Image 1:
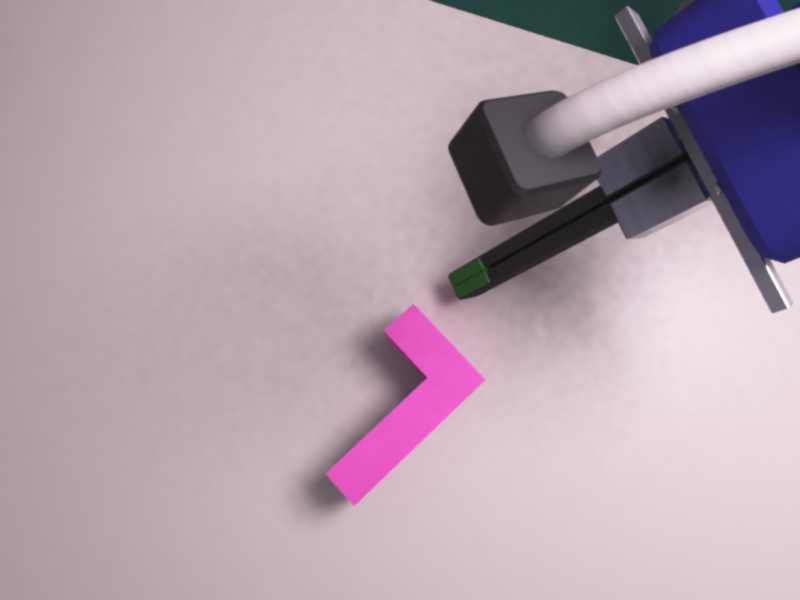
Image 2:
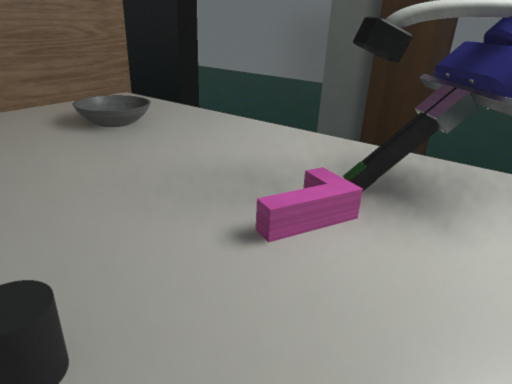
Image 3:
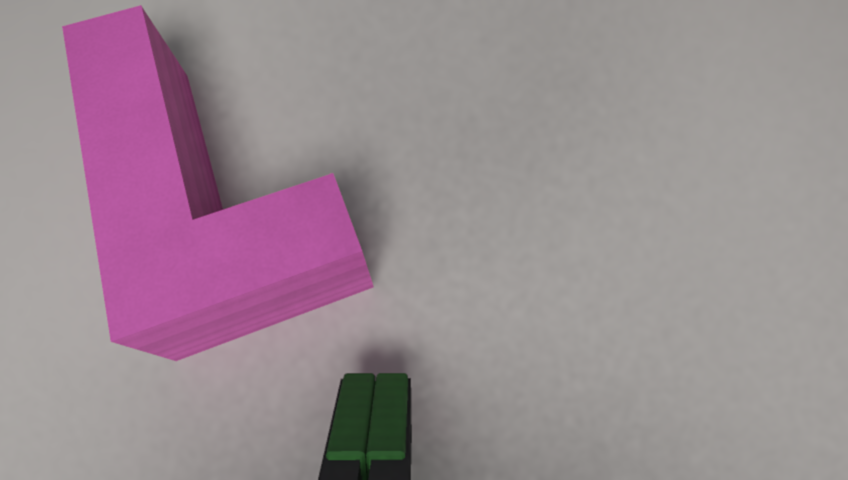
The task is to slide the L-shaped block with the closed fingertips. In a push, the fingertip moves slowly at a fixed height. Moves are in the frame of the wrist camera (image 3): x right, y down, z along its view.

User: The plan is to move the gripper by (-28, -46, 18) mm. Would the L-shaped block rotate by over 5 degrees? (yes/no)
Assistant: yes
